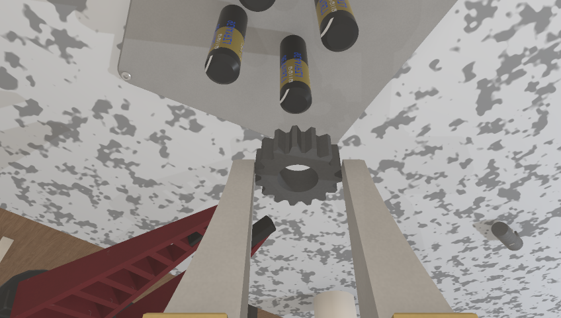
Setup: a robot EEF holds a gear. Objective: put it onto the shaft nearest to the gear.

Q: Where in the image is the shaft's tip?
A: (296, 104)
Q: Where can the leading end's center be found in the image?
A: (297, 157)
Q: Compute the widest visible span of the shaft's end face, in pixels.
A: 23 px
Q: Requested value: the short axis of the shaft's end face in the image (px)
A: 18 px
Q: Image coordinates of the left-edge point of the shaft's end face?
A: (284, 104)
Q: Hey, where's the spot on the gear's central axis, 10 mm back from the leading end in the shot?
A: (297, 178)
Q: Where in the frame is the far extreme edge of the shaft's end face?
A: (296, 113)
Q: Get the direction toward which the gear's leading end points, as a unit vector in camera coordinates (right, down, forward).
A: [0.03, -0.71, 0.70]
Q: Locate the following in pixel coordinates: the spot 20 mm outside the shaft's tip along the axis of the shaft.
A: (297, 136)
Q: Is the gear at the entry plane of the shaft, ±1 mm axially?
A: no
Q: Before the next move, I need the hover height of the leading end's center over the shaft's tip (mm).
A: 27.3 mm
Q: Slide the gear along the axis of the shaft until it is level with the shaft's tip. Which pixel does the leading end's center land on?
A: (295, 110)
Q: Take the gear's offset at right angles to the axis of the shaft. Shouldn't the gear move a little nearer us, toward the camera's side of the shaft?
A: Yes
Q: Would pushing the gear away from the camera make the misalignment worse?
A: Yes
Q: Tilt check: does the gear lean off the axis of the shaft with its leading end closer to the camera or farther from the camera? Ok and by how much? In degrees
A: 0 deg
